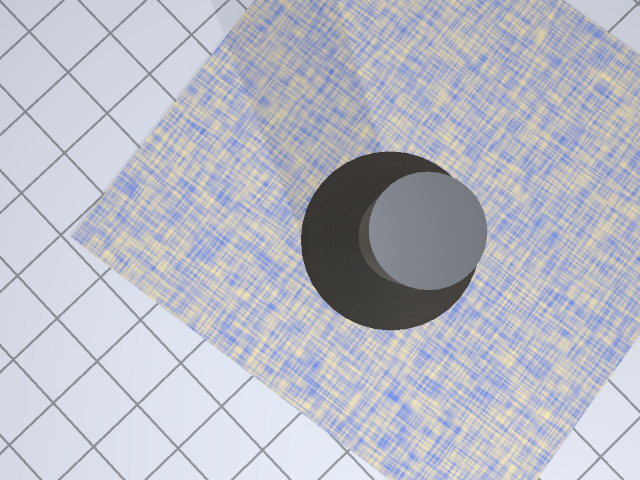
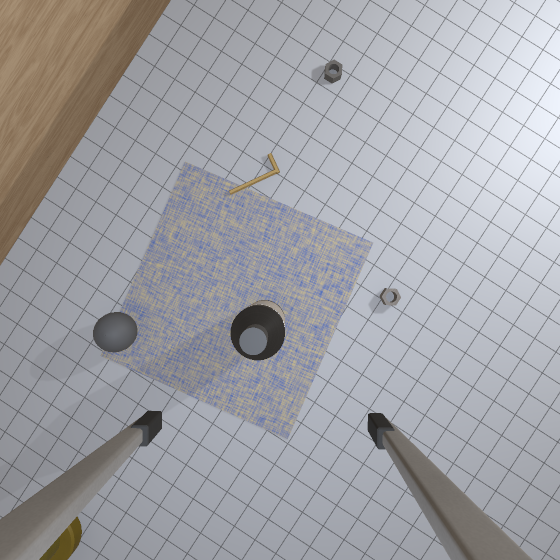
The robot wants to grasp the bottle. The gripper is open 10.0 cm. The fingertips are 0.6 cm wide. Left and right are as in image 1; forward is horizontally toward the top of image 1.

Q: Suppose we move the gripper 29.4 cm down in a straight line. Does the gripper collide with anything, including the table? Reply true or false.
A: true
